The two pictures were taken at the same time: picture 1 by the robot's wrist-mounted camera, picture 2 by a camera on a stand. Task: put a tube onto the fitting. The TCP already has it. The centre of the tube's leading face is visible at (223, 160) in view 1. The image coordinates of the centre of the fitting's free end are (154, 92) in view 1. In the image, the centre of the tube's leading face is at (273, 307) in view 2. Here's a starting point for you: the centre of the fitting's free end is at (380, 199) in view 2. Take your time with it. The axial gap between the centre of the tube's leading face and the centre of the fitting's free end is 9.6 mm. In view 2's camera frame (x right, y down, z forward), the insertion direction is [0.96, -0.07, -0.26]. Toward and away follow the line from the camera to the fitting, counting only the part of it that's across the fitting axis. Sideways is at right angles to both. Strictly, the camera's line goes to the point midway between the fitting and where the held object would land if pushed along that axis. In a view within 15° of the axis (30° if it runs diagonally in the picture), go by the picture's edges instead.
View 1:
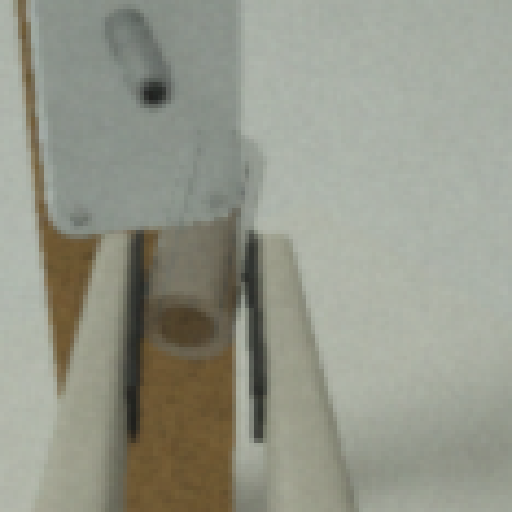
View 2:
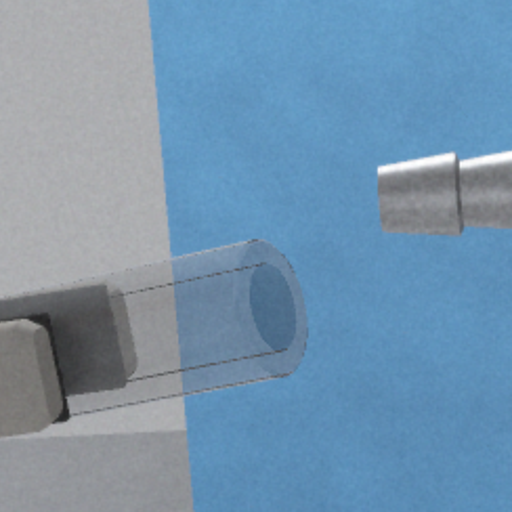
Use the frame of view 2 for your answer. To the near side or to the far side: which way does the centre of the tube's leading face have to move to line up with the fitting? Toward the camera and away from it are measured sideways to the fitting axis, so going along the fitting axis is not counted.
Far side

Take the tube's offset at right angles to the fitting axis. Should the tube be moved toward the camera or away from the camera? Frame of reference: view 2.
away from the camera

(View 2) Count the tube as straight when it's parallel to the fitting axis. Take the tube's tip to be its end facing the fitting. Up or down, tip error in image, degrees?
Up 8°

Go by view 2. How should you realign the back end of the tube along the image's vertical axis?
Tilt it up

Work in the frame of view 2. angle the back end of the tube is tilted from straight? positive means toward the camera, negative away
-23°

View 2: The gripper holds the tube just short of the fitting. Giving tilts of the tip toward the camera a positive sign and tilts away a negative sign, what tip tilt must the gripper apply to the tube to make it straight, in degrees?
-23°
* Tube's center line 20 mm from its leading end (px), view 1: (203, 250)
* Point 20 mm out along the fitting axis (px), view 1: (179, 151)
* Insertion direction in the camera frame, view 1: [-0.21, -0.57, 0.79]
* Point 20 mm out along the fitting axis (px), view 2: (162, 214)
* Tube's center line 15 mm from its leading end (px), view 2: (132, 336)
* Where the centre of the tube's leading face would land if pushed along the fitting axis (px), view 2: (382, 300)
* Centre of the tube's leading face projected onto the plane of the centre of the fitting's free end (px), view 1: (209, 132)
